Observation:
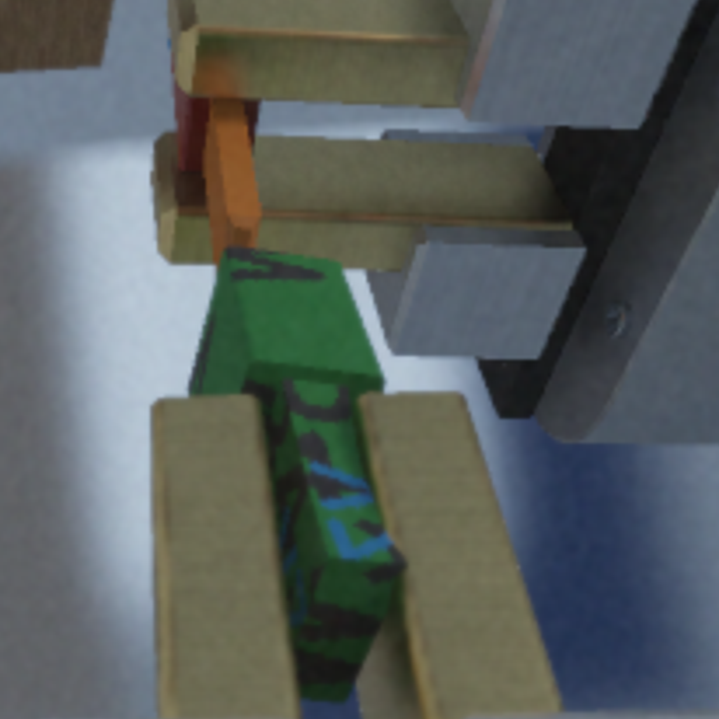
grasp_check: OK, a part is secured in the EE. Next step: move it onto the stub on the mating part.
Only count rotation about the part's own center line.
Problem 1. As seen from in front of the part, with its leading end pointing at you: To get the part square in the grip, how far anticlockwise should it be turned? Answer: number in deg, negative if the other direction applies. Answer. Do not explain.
-11
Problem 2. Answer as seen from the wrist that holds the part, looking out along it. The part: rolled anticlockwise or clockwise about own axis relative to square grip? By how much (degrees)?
Clockwise, 11°
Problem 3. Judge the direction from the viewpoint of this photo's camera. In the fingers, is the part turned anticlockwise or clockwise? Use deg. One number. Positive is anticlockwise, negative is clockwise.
-11
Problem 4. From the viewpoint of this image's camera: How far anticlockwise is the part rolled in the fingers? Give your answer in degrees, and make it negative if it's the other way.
-11
